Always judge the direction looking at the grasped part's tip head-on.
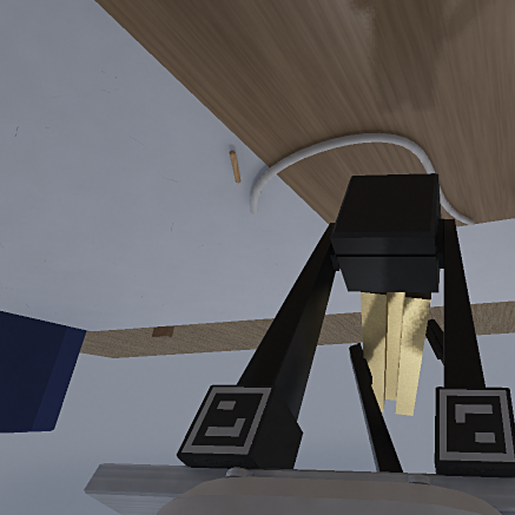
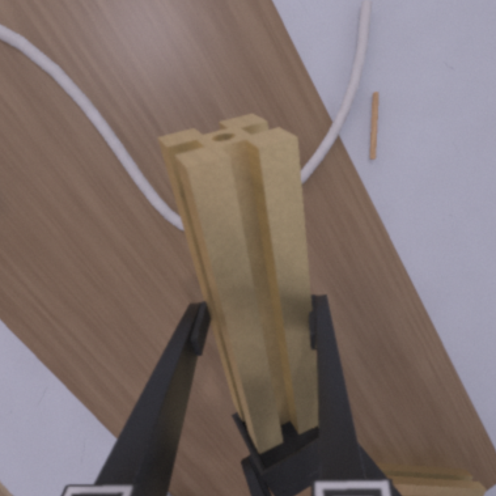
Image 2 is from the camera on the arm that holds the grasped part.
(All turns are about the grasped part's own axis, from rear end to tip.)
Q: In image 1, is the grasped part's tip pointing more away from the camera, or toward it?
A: Toward
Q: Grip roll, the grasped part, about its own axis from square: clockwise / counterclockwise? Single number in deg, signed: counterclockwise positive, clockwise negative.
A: -28
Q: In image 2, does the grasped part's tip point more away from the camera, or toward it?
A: Away
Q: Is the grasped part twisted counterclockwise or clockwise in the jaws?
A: Clockwise
